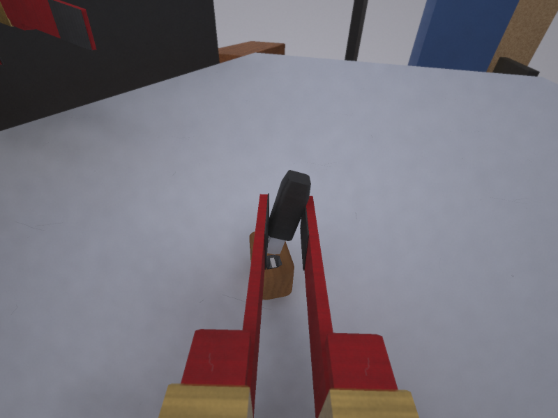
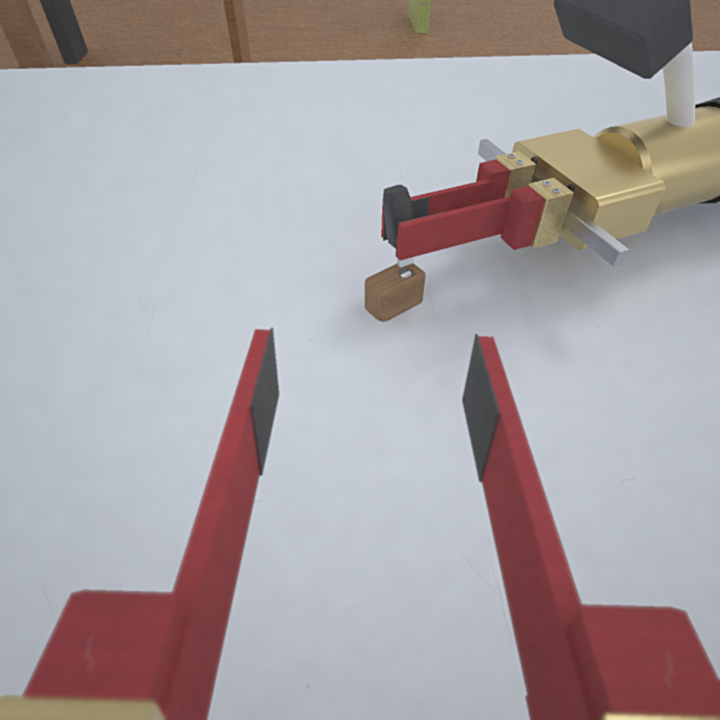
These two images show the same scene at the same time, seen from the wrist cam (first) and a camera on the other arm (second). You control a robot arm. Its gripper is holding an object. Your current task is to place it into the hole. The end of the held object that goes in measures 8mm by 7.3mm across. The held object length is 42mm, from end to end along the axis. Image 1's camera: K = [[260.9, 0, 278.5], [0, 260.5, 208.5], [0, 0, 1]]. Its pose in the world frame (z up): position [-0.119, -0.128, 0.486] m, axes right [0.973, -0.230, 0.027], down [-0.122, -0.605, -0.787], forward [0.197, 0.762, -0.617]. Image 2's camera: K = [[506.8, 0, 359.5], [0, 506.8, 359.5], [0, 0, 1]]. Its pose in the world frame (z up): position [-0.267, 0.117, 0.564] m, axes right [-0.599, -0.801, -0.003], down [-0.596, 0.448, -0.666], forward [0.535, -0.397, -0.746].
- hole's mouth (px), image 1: (273, 261)
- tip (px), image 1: (272, 249)
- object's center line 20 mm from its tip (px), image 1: (284, 218)
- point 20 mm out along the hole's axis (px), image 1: (273, 233)
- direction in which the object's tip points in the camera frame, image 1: [-0.28, 0.80, 0.54]
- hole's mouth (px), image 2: (405, 272)
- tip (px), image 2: (404, 263)
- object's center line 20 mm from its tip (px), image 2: (400, 229)
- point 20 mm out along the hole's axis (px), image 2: (408, 243)
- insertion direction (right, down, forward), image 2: [0.00, 0.67, 0.75]
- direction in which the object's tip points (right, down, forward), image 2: [0.16, 0.79, 0.59]
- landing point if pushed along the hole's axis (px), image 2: (403, 273)
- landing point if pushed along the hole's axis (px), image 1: (272, 259)

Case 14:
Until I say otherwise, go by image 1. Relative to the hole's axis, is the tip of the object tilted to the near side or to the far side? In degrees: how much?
4° to the near side

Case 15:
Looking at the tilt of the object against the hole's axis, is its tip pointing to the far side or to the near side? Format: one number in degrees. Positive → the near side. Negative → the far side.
4

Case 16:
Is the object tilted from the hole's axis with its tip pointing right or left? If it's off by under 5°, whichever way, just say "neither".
left

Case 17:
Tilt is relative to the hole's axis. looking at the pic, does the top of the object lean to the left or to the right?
right

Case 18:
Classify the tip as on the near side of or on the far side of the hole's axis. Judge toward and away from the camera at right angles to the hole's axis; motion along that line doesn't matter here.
far side

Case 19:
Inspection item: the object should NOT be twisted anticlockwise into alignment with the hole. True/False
False

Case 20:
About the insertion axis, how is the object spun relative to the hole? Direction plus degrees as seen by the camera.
CW 14°
